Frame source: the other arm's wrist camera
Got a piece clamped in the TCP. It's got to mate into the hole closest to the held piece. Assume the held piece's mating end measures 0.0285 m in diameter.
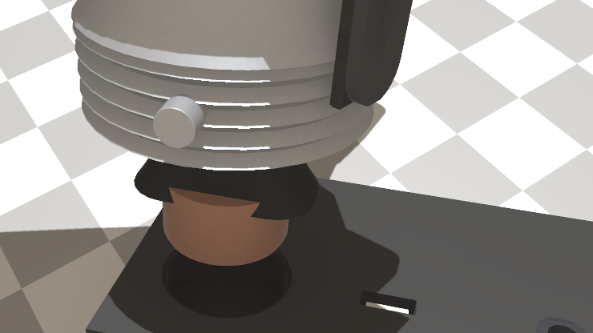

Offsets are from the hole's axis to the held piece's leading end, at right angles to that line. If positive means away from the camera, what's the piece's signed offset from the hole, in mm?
+2 mm

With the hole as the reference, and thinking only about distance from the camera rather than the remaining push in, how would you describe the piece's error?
Further from the camera than the target

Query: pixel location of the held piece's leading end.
[225, 228]

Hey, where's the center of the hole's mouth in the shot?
[227, 271]

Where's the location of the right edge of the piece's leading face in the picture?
[284, 229]

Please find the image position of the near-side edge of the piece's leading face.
[224, 265]

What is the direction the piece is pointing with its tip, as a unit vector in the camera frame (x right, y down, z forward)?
[-0.04, 0.82, 0.57]

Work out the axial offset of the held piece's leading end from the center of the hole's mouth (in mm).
12 mm

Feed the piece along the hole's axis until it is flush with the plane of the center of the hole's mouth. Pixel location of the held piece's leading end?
[224, 266]

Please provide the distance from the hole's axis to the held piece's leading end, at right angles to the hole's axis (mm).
2 mm
